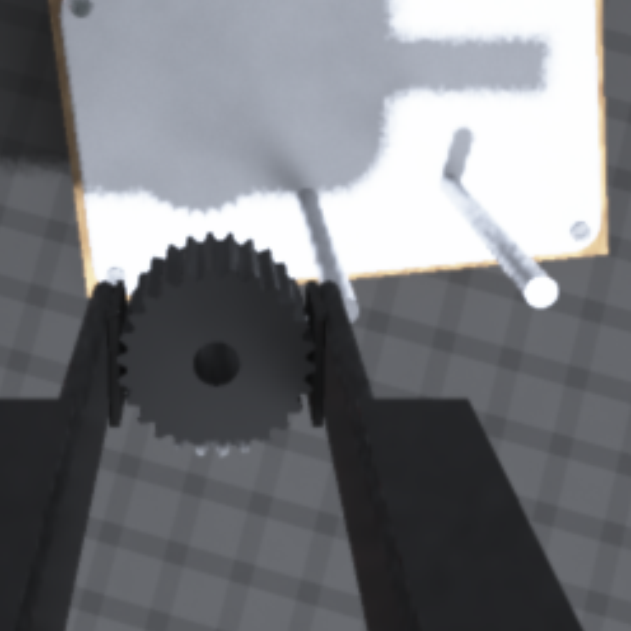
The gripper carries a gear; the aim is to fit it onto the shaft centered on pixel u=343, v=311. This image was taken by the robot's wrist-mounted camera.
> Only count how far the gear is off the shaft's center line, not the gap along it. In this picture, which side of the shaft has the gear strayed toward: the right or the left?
It has strayed toward the left.

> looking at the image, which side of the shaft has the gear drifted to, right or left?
left

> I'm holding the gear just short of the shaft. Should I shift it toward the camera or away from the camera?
I should shift it away from the camera.

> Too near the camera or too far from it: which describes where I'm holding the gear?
Too near the camera.
